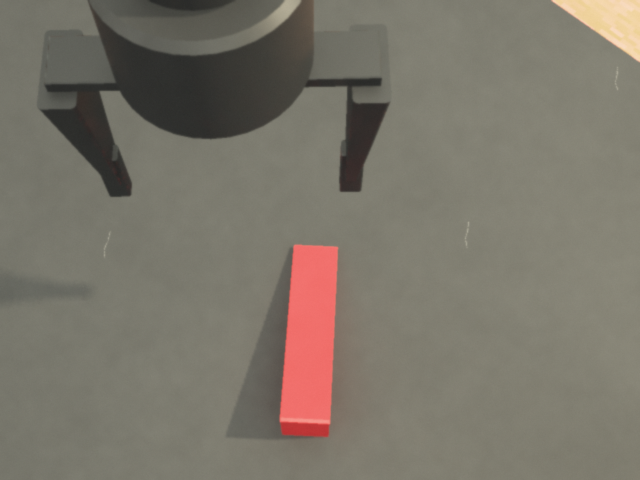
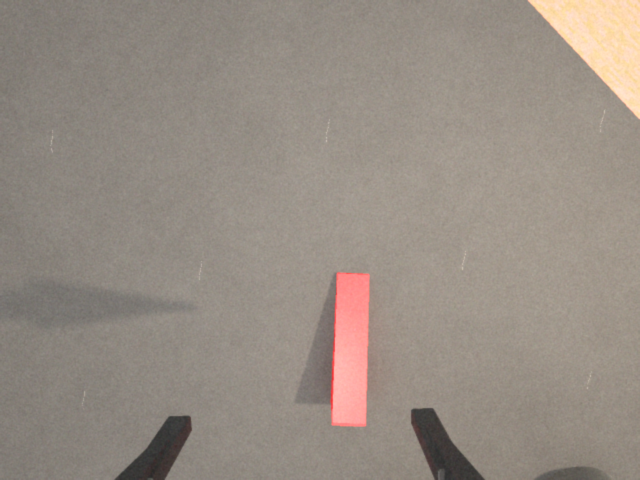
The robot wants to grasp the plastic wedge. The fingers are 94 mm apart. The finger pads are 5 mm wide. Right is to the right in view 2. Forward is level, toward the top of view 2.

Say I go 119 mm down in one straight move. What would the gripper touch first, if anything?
Nothing
